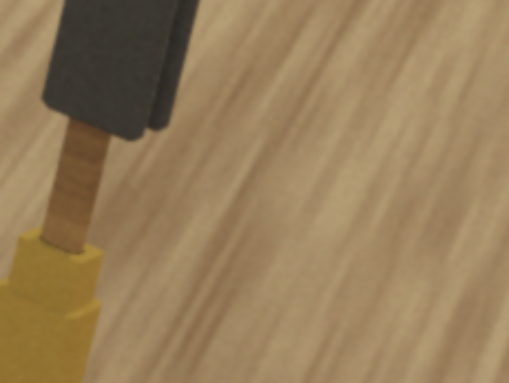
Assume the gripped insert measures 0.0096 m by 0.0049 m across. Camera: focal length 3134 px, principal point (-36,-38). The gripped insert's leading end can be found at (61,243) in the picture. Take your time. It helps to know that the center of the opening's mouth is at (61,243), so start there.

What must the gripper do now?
It's lined up and straight, so push it straight in.
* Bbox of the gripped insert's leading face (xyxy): [40, 233, 83, 252]
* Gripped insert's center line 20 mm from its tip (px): (84,152)
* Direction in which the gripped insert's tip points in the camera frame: [-0.21, 0.93, 0.29]
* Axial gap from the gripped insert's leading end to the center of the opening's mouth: 0.2 mm
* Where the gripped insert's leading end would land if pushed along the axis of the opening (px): (61,243)
